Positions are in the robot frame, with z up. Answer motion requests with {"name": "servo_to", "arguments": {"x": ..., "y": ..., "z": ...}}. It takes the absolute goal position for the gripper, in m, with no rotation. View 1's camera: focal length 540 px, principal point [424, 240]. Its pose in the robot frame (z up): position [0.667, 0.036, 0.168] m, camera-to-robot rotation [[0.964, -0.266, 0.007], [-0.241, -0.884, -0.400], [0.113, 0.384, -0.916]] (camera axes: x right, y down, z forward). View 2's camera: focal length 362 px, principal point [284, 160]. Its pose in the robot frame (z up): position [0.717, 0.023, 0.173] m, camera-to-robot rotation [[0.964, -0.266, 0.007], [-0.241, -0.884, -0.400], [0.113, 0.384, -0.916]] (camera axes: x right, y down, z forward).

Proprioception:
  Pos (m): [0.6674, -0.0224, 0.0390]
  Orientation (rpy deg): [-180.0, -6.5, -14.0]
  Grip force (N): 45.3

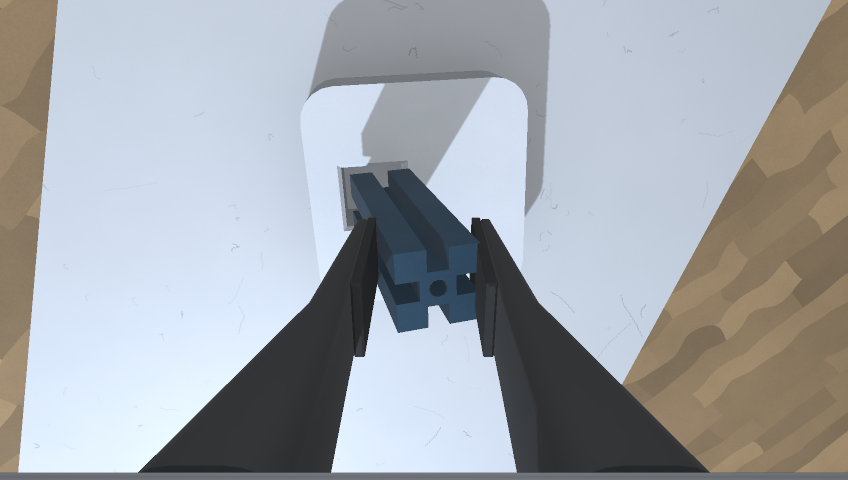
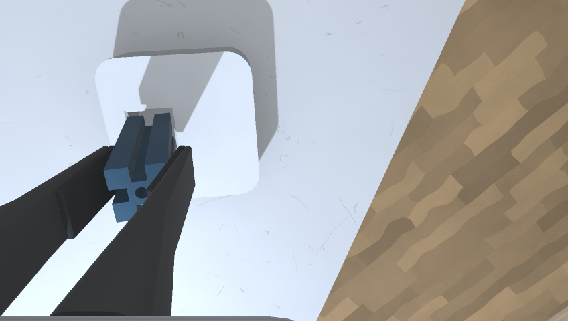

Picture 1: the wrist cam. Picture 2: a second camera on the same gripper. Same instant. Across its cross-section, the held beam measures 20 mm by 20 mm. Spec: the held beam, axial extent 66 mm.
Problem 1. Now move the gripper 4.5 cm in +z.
{"name": "servo_to", "arguments": {"x": 0.6674, "y": -0.0224, "z": 0.0840}}
